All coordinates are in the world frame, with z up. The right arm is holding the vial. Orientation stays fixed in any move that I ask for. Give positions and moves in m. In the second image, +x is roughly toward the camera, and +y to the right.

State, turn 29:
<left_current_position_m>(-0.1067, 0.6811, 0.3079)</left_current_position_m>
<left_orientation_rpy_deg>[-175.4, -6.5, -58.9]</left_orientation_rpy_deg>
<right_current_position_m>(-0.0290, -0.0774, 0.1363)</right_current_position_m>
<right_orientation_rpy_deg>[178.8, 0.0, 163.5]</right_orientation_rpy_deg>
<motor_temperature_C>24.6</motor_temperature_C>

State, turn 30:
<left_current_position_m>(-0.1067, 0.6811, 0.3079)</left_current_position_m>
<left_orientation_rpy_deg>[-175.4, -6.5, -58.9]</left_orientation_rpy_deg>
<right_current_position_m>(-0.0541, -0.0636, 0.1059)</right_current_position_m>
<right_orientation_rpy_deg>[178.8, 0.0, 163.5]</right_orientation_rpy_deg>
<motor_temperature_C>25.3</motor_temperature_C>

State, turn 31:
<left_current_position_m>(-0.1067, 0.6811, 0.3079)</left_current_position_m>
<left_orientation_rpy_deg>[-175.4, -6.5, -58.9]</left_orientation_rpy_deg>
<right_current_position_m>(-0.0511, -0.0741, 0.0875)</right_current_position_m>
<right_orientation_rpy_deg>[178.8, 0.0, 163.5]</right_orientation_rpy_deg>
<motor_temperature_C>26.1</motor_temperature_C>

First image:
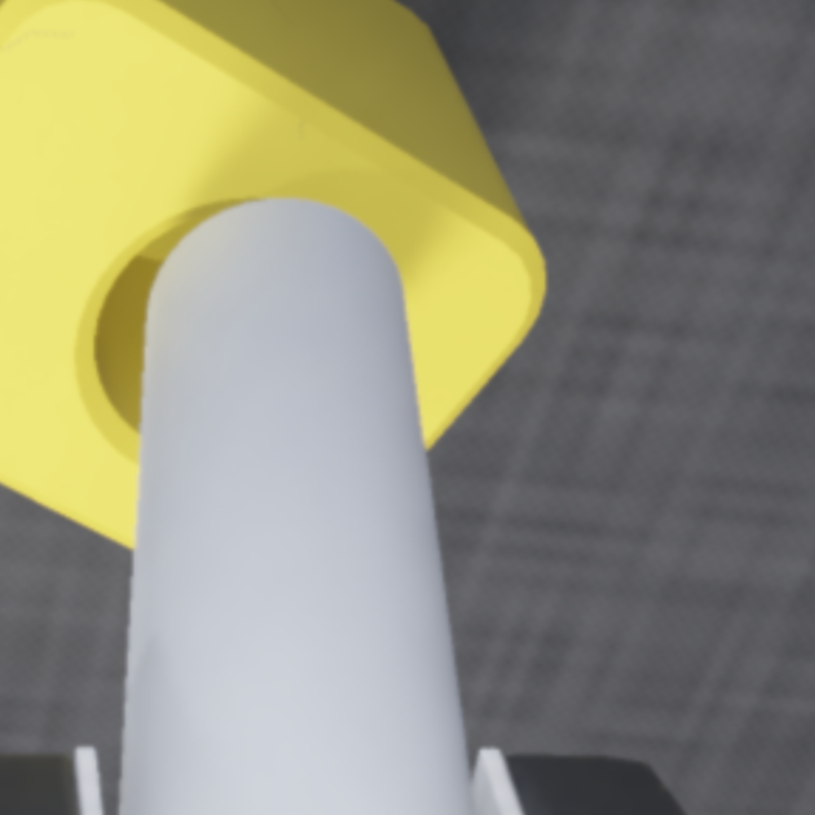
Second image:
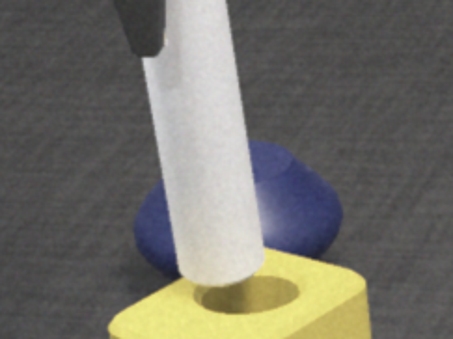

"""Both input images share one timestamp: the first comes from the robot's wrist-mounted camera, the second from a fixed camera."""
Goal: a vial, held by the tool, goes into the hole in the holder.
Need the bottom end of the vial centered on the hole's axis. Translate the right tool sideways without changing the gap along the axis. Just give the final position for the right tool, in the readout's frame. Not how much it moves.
(-0.0483, -0.0700, 0.0875)
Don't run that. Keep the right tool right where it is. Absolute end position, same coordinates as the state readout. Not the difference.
(-0.0511, -0.0741, 0.0875)
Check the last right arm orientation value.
[178.8, 0.0, 163.5]
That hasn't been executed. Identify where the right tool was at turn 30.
(-0.0541, -0.0636, 0.1059)
